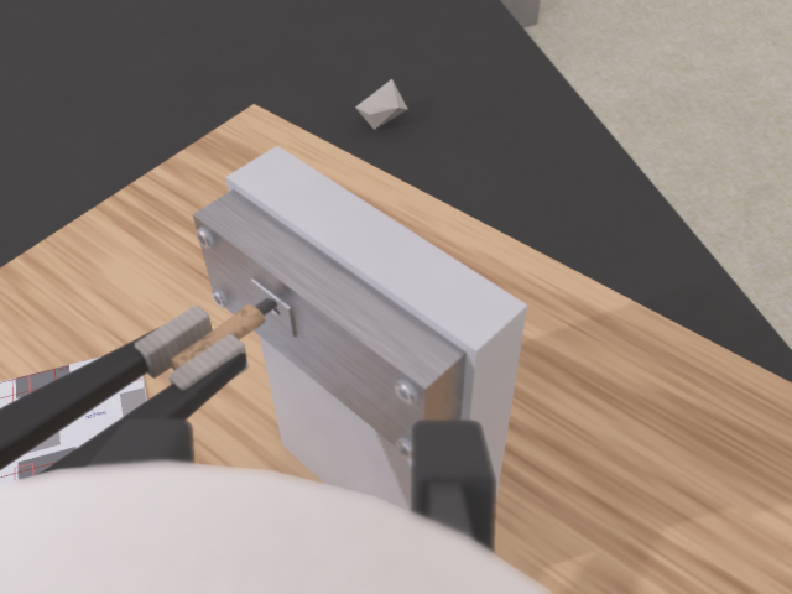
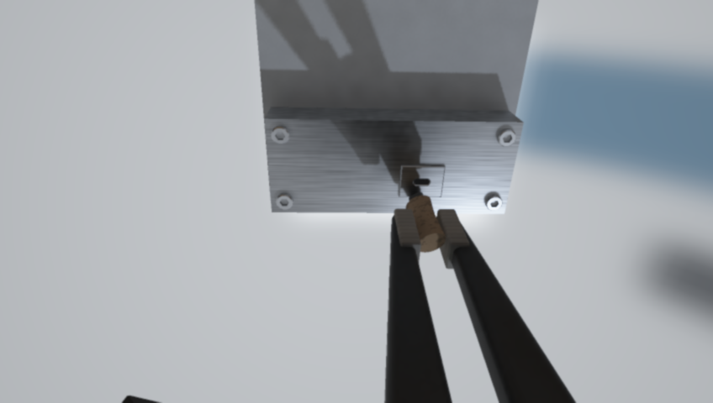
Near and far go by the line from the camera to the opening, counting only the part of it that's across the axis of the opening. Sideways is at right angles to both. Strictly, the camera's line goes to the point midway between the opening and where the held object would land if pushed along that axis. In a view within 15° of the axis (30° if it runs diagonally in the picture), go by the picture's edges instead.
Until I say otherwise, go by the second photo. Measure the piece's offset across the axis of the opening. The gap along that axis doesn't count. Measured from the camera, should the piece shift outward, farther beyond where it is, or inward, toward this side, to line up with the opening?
Inward
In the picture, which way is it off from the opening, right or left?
left
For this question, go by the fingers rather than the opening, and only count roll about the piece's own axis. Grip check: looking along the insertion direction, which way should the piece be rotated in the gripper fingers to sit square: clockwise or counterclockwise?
Clockwise
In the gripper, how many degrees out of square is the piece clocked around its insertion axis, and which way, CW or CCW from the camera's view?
29° CCW
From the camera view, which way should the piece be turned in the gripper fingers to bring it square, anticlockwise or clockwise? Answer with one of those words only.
clockwise
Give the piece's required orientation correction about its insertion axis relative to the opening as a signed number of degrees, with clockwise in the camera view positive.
29°
